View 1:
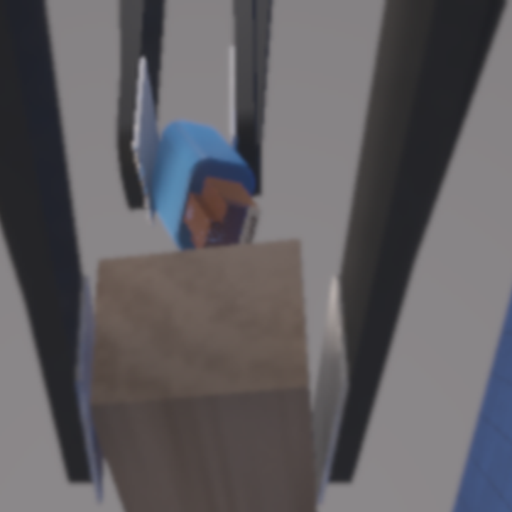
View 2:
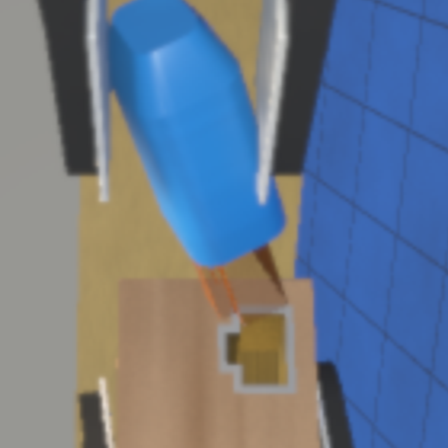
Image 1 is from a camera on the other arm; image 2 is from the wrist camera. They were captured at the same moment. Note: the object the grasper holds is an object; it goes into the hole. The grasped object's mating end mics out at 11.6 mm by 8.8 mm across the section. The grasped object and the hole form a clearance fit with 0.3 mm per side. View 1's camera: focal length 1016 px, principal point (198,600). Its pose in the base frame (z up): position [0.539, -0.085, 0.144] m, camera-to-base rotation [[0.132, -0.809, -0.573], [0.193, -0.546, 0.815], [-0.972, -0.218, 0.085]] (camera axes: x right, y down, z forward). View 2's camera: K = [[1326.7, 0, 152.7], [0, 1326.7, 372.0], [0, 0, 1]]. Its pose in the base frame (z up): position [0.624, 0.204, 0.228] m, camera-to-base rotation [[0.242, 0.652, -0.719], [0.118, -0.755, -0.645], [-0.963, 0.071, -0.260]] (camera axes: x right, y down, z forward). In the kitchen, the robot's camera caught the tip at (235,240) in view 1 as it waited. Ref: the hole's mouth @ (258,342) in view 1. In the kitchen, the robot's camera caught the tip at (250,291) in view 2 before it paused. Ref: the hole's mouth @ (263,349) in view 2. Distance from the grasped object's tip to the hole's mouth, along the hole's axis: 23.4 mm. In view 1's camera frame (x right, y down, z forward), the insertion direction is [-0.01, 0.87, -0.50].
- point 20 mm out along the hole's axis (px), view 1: (256,258)
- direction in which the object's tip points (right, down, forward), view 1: [0.23, 0.63, -0.74]
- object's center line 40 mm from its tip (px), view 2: (168,61)
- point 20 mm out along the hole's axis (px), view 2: (273,293)
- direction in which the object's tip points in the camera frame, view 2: [0.29, 0.62, 0.73]
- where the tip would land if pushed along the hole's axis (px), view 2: (241,357)
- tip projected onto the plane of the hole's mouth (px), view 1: (236,338)
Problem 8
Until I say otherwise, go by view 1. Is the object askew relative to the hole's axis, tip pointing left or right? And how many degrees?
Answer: right, 15°
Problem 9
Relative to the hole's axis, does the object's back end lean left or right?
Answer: left
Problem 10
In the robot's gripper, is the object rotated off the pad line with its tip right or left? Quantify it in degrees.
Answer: right, 16°
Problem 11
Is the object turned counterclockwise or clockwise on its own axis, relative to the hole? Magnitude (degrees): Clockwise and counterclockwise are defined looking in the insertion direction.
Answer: counterclockwise, 25°
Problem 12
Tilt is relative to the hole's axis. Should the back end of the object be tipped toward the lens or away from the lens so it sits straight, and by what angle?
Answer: Toward the lens, 19°
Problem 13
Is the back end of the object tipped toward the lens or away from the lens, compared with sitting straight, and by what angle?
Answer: Away from the lens, 19°
